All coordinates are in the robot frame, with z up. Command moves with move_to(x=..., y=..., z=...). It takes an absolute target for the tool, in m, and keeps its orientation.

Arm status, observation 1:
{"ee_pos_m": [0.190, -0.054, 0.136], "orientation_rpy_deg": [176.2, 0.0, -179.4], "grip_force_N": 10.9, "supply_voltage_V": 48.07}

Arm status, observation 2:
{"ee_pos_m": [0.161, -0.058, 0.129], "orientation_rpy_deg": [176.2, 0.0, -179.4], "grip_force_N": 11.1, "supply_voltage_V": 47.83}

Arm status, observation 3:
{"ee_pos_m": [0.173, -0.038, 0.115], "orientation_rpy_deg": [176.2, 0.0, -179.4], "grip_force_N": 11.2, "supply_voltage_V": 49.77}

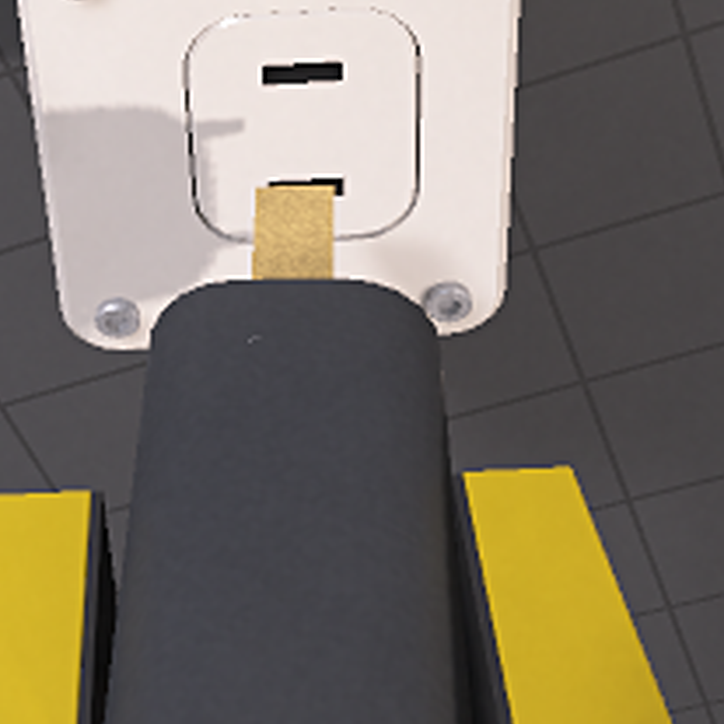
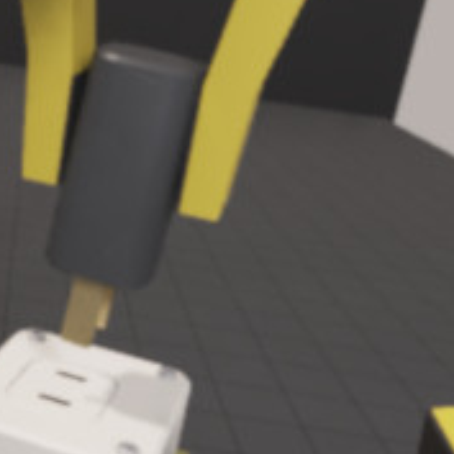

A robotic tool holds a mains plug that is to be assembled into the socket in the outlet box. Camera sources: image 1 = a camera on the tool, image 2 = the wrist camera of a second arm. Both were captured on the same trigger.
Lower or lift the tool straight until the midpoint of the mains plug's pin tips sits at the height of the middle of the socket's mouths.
move_to(x=0.173, y=-0.038, z=0.103)
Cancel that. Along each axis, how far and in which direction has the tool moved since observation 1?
[-0.017, 0.016, -0.021]
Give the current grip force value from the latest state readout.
11.2 N
